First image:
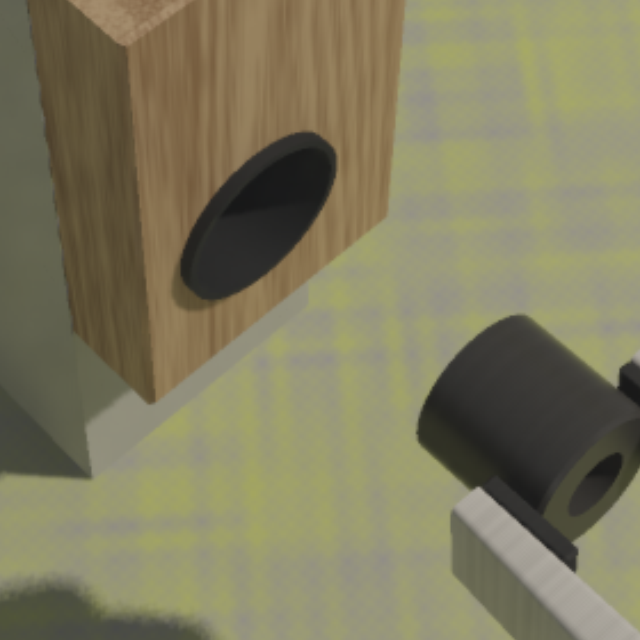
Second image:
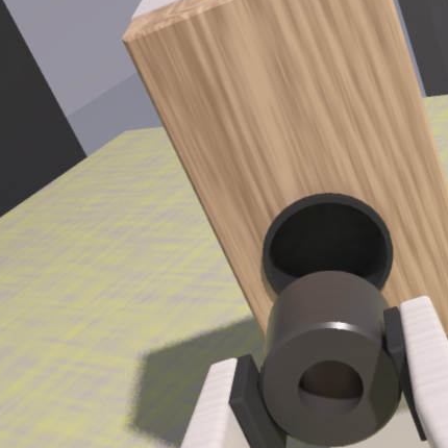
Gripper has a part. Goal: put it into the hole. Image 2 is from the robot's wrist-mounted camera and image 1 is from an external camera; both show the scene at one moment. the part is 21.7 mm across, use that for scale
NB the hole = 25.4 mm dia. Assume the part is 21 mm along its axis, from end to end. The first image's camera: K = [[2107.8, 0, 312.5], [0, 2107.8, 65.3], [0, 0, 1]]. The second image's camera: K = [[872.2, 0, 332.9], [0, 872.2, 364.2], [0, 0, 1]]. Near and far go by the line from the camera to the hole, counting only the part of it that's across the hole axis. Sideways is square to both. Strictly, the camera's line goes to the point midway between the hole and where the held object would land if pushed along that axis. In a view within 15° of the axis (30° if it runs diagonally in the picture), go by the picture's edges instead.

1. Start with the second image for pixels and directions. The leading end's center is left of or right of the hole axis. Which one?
left
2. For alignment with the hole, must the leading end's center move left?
no
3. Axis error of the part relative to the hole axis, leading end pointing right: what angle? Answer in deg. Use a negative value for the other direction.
3
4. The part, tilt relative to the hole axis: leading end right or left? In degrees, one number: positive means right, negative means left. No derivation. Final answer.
3
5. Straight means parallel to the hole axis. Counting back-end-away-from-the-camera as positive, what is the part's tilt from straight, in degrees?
-6 degrees
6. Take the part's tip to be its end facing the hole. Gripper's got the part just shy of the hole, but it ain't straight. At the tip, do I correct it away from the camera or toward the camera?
Toward
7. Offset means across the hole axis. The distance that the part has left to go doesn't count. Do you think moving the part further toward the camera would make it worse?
Yes
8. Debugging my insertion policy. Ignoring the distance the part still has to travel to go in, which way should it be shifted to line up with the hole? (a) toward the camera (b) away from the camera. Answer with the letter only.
b
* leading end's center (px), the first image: x=477, y=383
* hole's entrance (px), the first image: x=265, y=221
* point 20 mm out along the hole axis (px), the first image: x=366, y=311
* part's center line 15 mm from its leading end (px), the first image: x=562, y=456
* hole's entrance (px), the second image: x=328, y=258
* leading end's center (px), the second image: x=331, y=330
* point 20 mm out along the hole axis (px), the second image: x=335, y=304
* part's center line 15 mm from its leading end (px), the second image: x=330, y=371
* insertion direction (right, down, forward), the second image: [-0.07, -0.54, 0.84]
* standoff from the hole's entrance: 39.8 mm
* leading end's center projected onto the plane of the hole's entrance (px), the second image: x=318, y=232
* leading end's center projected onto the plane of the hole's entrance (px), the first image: x=265, y=195
